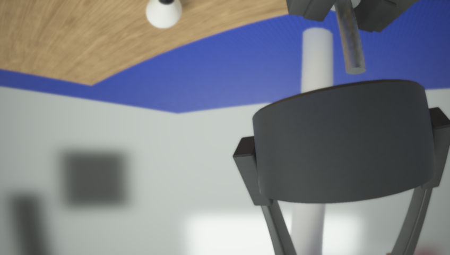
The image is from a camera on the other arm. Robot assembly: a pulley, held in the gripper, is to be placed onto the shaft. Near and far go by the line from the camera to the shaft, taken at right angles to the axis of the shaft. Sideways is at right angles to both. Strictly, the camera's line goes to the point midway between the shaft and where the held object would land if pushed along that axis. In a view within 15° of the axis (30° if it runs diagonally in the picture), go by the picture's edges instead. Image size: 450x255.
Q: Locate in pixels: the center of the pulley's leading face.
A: [338, 106]

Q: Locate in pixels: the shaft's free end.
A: [355, 71]

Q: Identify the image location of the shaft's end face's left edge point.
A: [345, 71]

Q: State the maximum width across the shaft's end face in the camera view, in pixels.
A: 20 px

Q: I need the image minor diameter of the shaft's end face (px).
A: 7 px

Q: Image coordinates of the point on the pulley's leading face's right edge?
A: [419, 91]

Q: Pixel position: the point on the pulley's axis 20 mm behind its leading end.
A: [347, 176]

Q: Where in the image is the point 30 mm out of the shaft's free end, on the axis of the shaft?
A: [360, 176]

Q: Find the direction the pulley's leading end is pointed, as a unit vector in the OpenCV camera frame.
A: [-0.09, -0.99, 0.13]

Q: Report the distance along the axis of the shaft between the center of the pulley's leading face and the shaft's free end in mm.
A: 10 mm

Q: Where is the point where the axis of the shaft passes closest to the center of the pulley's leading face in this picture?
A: [359, 105]

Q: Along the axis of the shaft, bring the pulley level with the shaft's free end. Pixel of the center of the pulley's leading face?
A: [336, 72]
